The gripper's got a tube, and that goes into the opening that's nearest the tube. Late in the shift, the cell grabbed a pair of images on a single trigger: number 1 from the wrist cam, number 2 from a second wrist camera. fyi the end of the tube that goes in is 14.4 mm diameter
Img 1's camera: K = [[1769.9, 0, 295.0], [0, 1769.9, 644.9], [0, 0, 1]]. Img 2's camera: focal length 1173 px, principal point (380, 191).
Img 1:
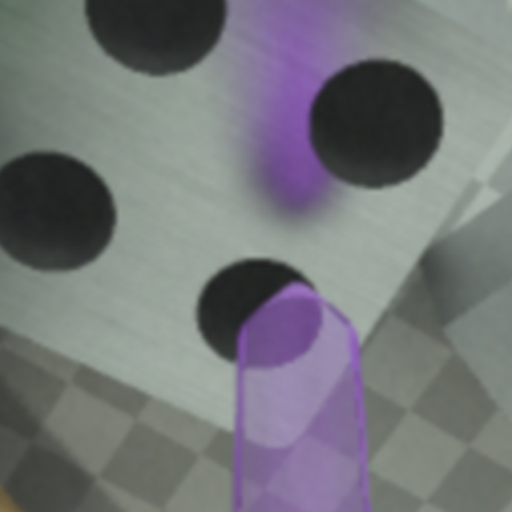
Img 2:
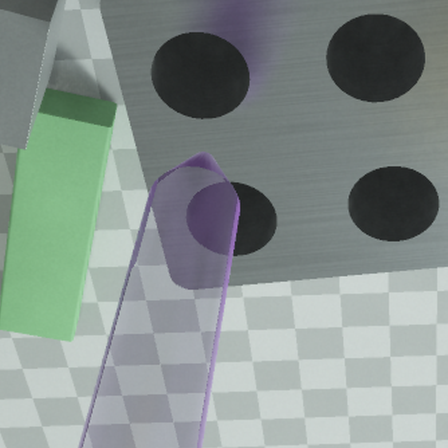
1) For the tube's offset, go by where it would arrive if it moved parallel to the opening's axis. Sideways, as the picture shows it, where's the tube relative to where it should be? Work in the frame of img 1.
Too far right
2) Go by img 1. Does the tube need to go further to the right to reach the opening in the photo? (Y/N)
N
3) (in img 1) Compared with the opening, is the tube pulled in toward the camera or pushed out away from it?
Pulled in
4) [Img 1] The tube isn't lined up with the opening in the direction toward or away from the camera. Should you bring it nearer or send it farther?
Farther
